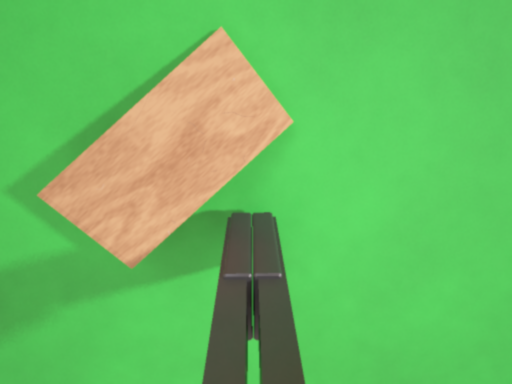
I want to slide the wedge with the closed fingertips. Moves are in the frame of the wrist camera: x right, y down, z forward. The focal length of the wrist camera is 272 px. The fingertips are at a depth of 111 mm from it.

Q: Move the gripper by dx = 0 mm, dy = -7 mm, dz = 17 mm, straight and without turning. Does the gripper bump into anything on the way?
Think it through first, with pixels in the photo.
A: Path of the gripper's tip: [252, 239] to [251, 217]
Height above the table: 8 mm to -10 mm
After 8 mm, a finger hits the table at [233, 204].
Answer: Yes
